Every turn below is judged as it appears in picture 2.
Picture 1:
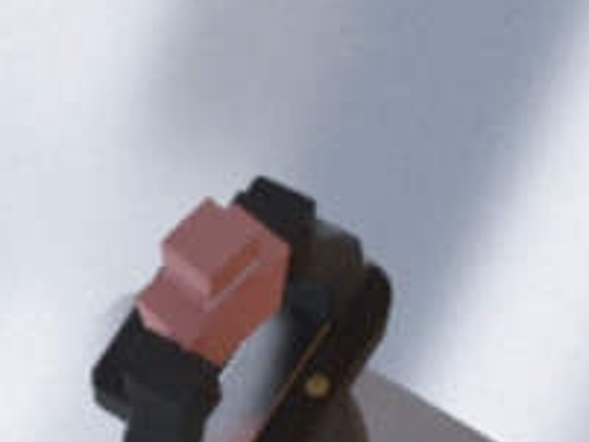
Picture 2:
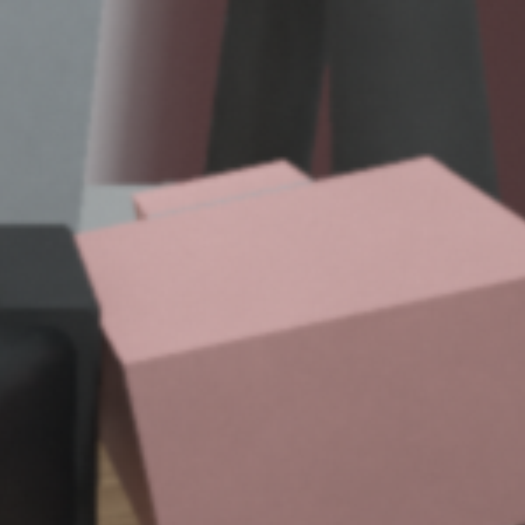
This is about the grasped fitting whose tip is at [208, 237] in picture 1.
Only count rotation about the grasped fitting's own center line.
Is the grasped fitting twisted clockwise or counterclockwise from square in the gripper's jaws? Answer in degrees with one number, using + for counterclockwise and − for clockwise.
12.6

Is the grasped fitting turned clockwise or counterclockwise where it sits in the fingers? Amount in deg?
12.6° counterclockwise
